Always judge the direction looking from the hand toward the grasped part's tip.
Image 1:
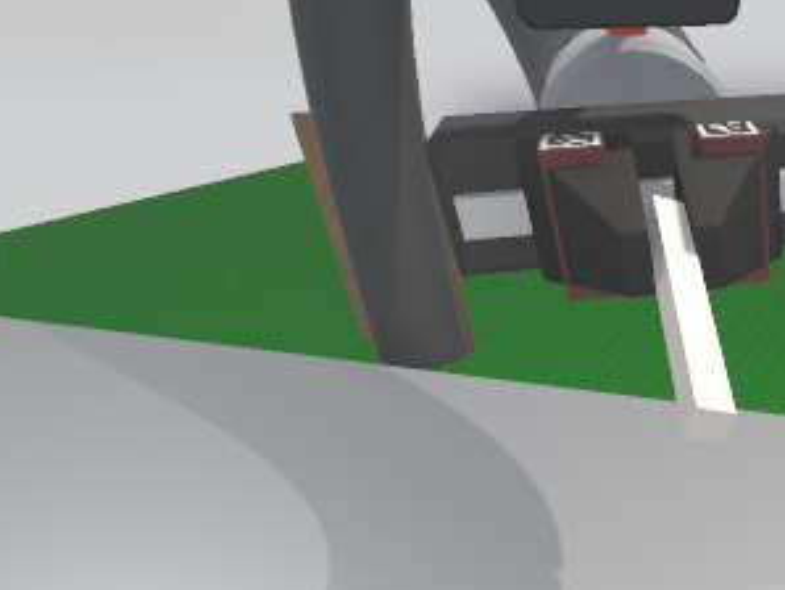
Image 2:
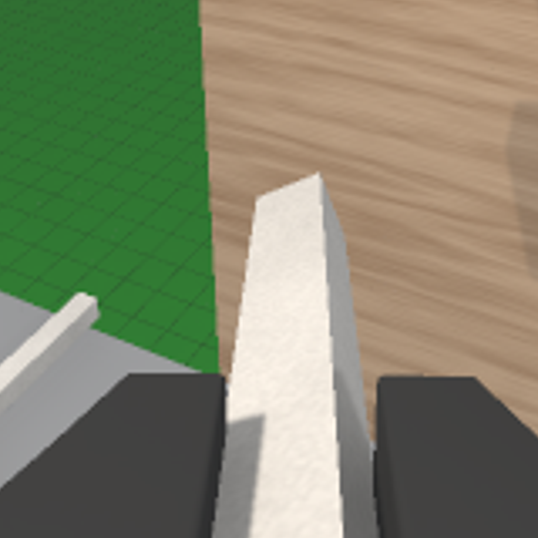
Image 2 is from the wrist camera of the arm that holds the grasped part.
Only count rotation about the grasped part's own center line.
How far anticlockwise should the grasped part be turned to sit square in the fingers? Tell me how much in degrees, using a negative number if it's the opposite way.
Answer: -22.3
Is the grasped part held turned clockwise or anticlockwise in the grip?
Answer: Anticlockwise
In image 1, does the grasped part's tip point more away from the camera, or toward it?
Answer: Toward
